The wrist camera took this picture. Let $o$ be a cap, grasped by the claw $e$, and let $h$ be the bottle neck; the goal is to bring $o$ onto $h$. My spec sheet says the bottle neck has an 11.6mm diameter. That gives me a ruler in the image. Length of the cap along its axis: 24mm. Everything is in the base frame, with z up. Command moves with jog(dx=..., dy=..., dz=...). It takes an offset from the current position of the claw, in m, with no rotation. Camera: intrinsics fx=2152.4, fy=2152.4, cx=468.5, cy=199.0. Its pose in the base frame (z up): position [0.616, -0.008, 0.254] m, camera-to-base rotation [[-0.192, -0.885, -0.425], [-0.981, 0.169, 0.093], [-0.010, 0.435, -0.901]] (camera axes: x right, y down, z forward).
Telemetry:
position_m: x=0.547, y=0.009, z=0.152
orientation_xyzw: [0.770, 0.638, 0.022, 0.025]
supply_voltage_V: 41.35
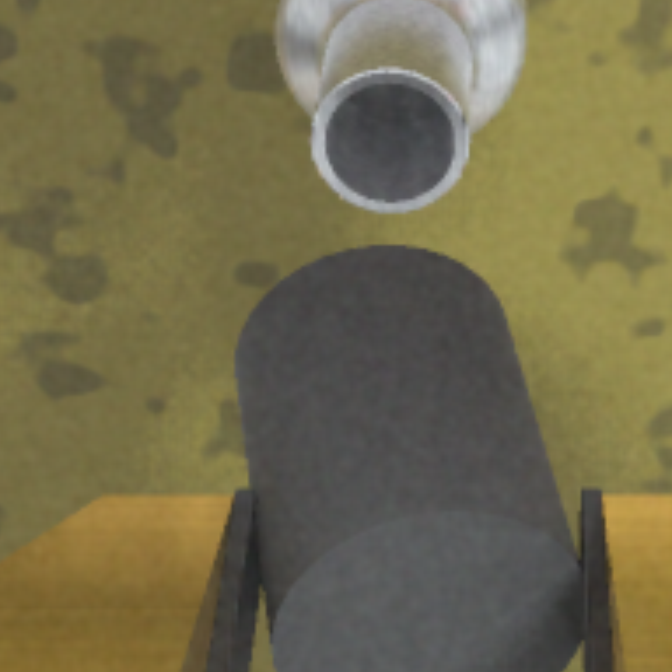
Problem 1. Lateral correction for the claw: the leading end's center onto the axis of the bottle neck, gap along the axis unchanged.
jog(dx=0.003, dy=-0.001, dz=0.000)
